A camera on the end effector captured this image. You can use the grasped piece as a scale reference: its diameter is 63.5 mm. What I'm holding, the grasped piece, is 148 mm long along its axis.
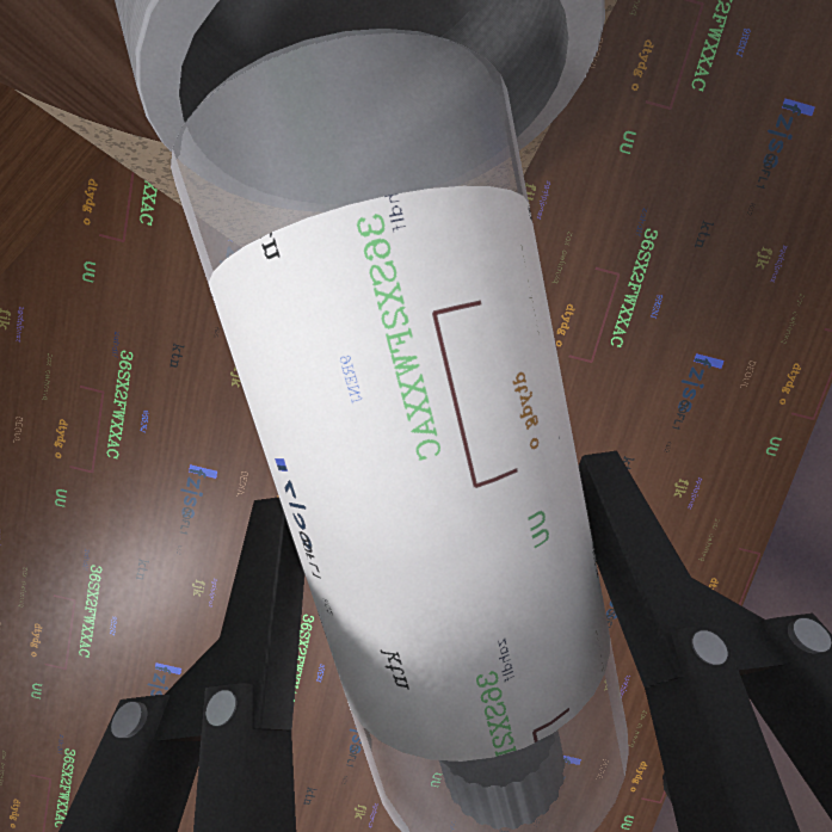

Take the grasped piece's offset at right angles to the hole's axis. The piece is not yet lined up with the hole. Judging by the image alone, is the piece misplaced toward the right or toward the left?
Toward the left
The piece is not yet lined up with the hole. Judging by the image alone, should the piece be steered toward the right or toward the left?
Toward the right
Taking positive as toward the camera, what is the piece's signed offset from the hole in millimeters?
-0.7 mm
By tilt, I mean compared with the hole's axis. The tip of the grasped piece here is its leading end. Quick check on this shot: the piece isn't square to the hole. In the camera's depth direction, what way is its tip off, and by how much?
Toward the camera, 2.1°
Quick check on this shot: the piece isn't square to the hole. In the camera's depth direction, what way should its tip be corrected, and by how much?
Away from the camera, 2.1°
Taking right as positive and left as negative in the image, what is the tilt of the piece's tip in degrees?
-3.9°
